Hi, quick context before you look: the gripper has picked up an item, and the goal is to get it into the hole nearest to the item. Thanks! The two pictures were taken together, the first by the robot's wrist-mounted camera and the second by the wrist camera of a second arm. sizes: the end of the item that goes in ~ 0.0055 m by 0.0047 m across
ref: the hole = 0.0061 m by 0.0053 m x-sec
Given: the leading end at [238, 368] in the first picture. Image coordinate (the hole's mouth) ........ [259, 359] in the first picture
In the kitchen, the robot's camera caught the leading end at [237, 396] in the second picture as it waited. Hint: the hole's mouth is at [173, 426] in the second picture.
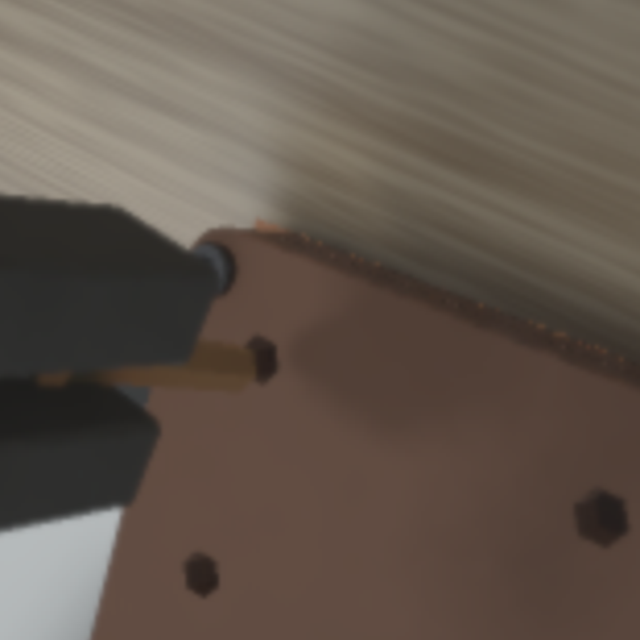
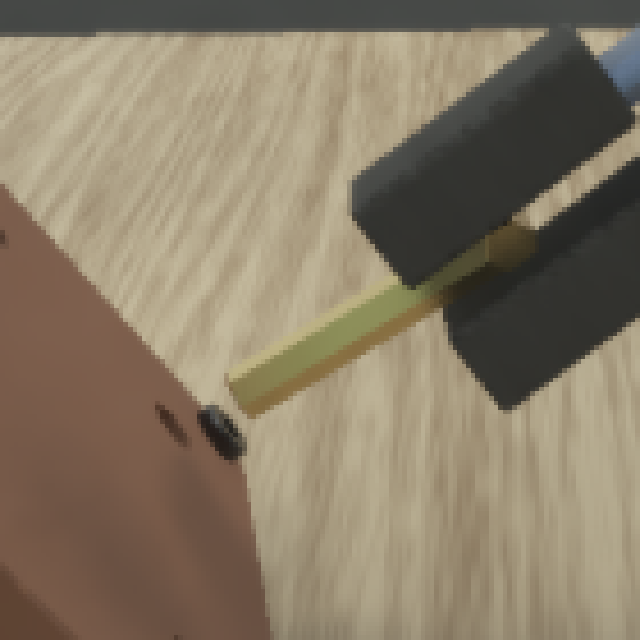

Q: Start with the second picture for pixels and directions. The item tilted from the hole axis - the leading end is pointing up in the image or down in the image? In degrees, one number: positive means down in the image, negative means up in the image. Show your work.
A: Leading end at [237, 396]
30 mm back along its center line: [499, 242]
If it were straight, that would be at [480, 213]
The difference has a component of 34.1 px down in the image
At about 10.28 px/mm, that's 34.1 / 10.28 = 3.3 mm
Its rear end leans asin(3.3 / 30) = 6° that way, so its leading end points up in the image
Answer: -6
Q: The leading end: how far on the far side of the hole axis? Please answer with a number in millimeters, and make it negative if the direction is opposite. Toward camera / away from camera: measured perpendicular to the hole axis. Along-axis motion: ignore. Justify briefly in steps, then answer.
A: The second picture: leading end at [237, 396], hole at [173, 426]
The first picture: leading end at [238, 368], hole at [259, 359]
Let g be the gap along the axis, d the offset away from the second picture's camera, and s the offset downward in the second picture
s ≈ 1.5 mm
In the second picture it looks 6.8 mm out along the axis: 0.97 g + 0.24 d = 6.8
In the first picture it looks 0.8 mm across the axis (down is positive): -0.7 d - 0.72 s = 0.8
Solving: g = 7.7 mm, d = -2.7 mm
Answer: -2.7
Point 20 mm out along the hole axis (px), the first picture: [140, 365]
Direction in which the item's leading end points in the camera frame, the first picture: [0.52, 0.02, 0.85]
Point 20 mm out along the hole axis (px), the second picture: [330, 307]
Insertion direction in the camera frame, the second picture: [-0.80, 0.60, 0.09]
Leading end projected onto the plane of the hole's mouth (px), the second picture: [177, 442]
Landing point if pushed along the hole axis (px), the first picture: [279, 365]
